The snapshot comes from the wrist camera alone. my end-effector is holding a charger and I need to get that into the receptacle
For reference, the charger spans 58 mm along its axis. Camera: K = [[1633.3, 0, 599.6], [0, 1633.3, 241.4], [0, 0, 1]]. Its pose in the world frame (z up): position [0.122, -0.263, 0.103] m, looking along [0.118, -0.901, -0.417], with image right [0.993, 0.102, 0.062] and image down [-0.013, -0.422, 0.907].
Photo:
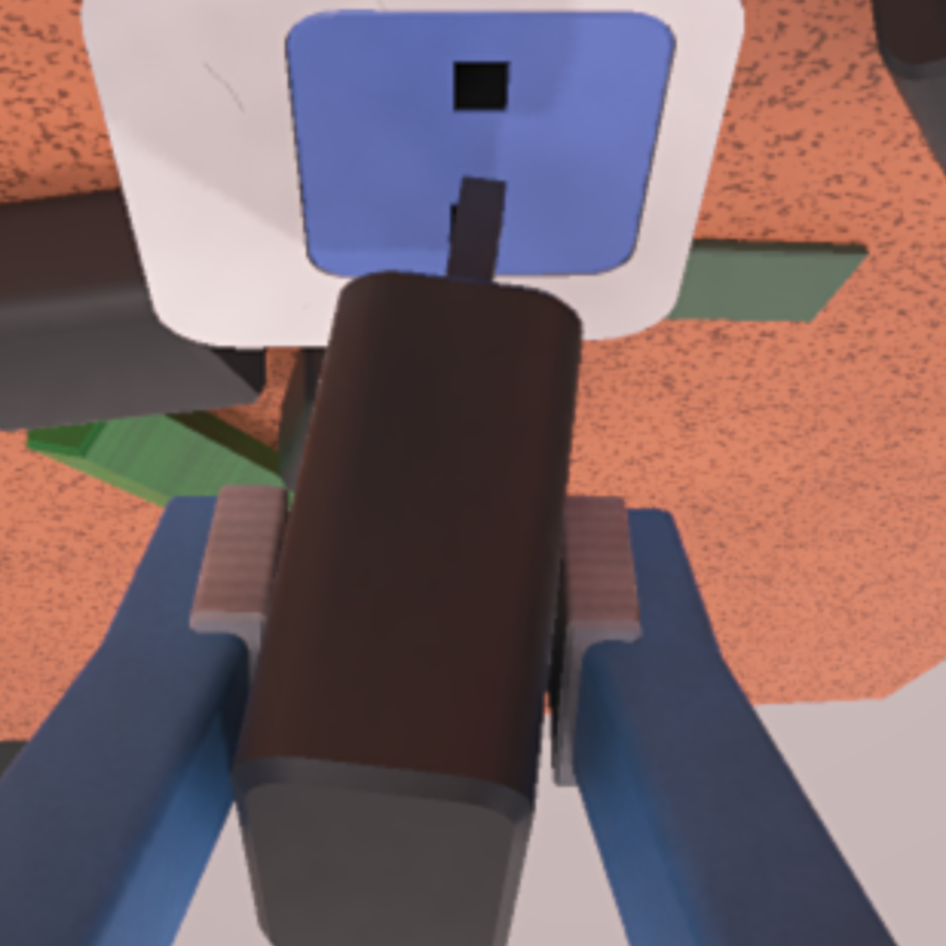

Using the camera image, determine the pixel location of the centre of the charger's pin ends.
(477, 271)

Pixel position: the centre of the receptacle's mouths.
(477, 159)

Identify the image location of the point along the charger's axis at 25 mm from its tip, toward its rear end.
(441, 500)

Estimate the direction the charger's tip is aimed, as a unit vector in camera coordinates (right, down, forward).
[0.08, -0.77, 0.63]

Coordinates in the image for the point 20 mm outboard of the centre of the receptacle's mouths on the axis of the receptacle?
(485, 340)

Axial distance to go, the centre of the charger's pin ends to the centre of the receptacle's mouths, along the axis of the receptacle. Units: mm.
9.2 mm

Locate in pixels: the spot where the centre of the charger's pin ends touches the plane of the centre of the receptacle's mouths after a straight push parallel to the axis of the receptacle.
(474, 192)

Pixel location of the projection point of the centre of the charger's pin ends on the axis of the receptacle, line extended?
(481, 239)

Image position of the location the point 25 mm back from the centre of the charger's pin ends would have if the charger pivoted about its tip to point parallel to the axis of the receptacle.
(487, 514)

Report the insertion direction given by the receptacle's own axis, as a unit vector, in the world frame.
[0.00, -0.15, -0.99]

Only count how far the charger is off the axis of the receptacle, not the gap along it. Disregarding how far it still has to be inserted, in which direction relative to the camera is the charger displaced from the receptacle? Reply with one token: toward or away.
away

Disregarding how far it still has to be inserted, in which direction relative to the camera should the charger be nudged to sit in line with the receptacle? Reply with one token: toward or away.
toward

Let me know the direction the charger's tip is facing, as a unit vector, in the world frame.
[0.16, -0.24, -0.96]

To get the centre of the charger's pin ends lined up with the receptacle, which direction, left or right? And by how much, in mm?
0.4 mm right

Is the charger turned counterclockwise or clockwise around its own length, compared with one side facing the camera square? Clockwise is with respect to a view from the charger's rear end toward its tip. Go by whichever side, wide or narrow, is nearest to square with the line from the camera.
Counterclockwise

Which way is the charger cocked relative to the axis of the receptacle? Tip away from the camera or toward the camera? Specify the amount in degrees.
6° away

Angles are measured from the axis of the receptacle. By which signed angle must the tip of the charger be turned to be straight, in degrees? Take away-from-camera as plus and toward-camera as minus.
-6°

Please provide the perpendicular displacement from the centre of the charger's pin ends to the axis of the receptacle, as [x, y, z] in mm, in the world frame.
[0.1, 5.5, -0.8]

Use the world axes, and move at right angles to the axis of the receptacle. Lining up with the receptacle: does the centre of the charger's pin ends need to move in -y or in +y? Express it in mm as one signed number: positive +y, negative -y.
5.5

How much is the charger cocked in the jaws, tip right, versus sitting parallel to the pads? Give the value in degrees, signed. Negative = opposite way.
6

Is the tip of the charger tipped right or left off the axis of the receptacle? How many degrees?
9° right
